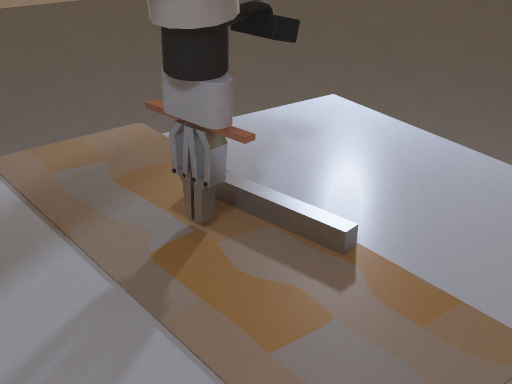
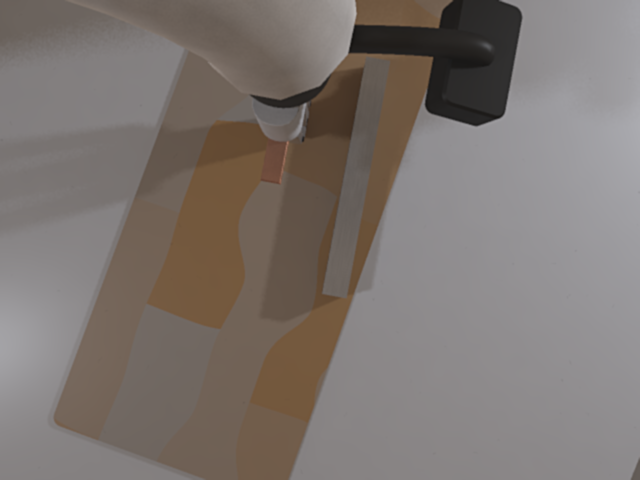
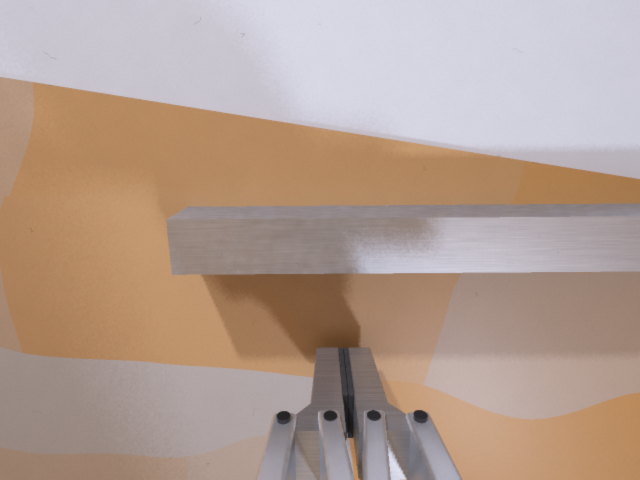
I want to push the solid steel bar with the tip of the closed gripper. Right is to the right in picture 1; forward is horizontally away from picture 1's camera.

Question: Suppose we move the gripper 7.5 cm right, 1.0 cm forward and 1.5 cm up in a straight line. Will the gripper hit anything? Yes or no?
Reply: Yes
